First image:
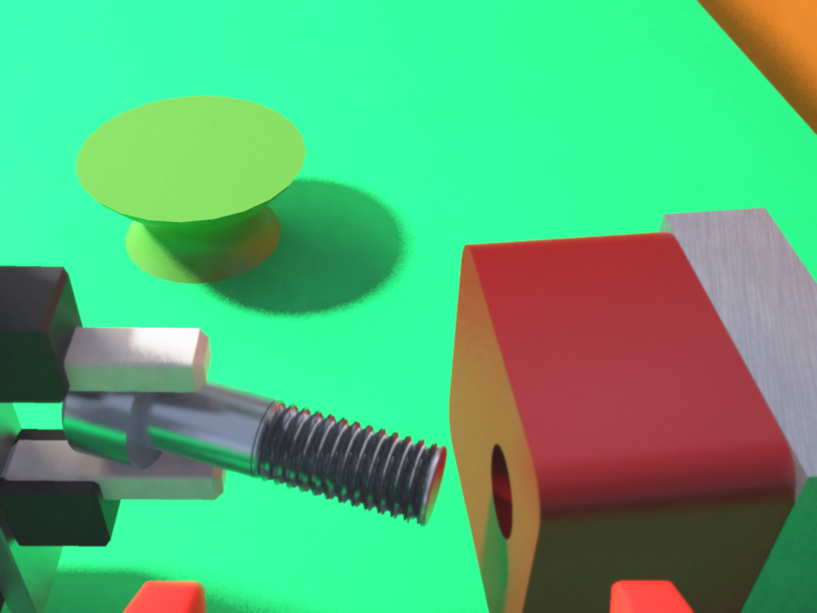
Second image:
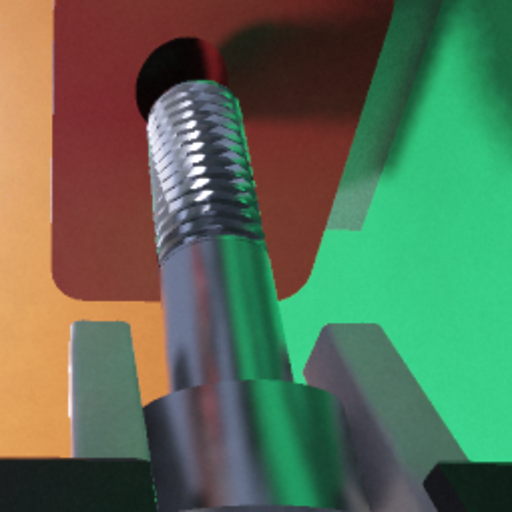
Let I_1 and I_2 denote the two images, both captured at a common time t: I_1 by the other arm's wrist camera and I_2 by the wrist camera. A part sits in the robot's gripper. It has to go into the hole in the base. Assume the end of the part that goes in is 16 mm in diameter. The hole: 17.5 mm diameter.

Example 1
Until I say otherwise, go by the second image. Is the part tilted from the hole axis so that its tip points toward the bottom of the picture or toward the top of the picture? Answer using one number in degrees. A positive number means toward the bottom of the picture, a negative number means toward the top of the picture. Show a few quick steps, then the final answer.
Tip at x=192, y=117
50 mm back along its center line: x=227, y=374
If it were straight, that would be at x=293, y=243
The difference has a component of 155.9 px toward the bottom of the picture
At about 7.45 px/mm, that's 155.9 / 7.45 = 20.9 mm
Its back end leans asin(20.9 / 50) = 25° that way, so its tip points toward the top of the picture
So: -25
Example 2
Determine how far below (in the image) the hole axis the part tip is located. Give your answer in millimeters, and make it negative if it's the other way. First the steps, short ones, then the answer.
Tip at x=192, y=117, hole at x=181, y=88
Gap along the axis ≈ 11.8 mm
Pushed straight in, it lands at x=179, y=101
Its miss has a component of 13.7 px toward the bottom of the picture
Scale that way ≈ 5.58 px/mm
Offset = 13.7 / 5.58 = 2.5 mm
So: +2.5
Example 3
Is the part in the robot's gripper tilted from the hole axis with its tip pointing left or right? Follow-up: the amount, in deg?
Right, 2 degrees
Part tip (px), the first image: x=436, y=486
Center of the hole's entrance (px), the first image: x=501, y=491
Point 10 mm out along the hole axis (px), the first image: x=448, y=496
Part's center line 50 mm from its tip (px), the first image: x=189, y=416
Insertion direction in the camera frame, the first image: [0.99, -0.07, 0.12]
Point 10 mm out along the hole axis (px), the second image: x=192, y=100
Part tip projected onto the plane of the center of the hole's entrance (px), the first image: x=498, y=480
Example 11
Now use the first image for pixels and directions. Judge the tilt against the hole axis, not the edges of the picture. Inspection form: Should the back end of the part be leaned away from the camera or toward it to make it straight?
The back end should be leaned 14° toward the camera.
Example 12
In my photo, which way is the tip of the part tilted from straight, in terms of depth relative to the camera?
Toward the camera
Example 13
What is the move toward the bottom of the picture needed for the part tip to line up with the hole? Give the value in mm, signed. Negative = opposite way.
+2.0
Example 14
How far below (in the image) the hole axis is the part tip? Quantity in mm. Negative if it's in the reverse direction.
-2.0
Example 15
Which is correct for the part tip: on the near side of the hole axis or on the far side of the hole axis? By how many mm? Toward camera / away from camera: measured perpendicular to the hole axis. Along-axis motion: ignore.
Far side, 1.5 mm
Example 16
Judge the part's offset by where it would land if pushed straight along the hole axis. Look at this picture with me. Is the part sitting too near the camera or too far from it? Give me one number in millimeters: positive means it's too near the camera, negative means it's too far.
-1.5 mm
